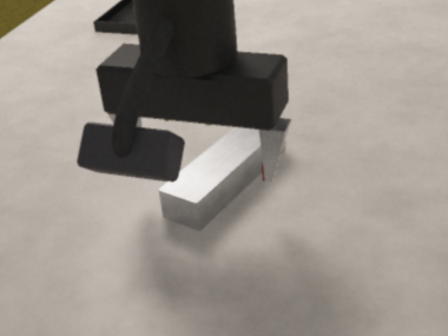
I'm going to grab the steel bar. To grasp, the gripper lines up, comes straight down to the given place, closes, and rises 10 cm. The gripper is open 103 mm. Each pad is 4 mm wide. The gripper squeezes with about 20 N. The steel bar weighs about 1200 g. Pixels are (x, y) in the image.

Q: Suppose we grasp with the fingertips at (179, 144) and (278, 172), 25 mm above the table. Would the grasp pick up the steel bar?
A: Yes
